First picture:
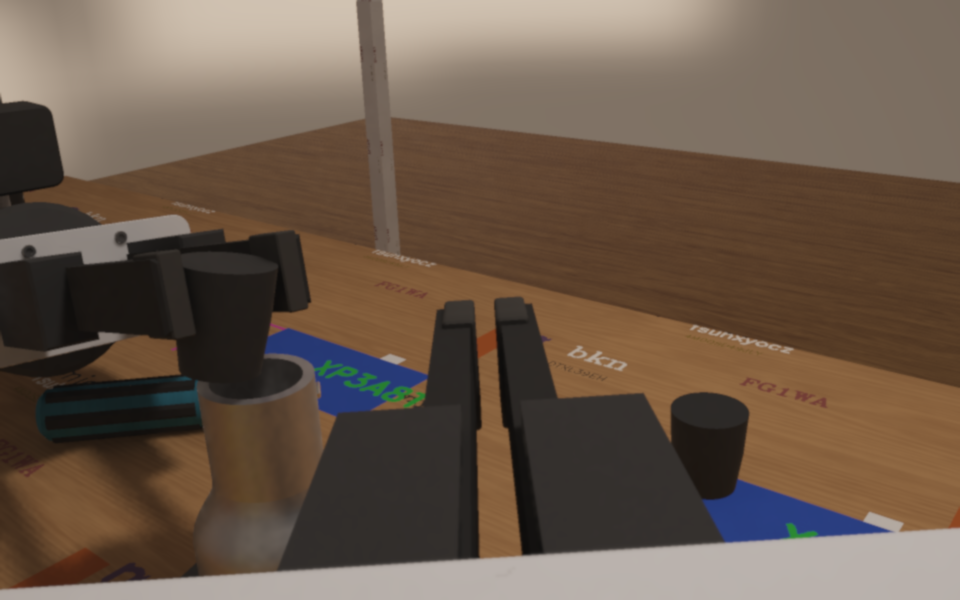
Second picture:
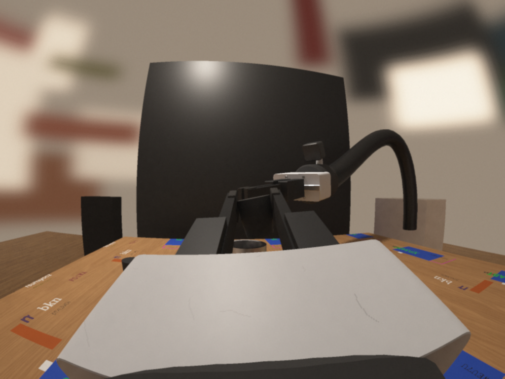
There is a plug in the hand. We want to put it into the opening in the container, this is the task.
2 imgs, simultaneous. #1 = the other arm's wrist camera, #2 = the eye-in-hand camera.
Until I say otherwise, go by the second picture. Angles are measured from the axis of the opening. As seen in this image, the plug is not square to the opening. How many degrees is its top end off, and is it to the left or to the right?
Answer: 11.8 degrees, to the left
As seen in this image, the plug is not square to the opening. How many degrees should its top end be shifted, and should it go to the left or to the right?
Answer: 11.8 degrees, to the right
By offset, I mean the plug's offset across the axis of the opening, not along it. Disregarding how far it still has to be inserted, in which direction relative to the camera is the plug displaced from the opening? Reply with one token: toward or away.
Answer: away
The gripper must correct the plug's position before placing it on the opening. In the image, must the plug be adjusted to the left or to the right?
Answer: To the left
